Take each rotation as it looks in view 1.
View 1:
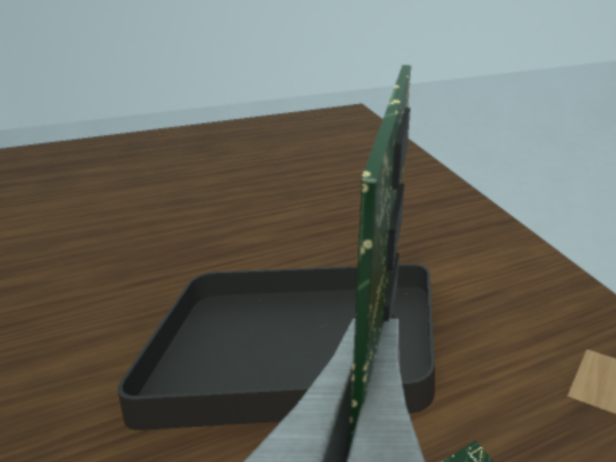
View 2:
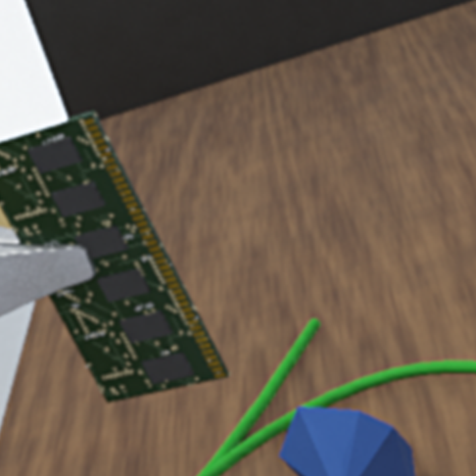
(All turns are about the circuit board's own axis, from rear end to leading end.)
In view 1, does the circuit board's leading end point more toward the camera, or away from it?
Away
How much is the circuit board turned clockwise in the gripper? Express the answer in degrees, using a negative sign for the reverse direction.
6
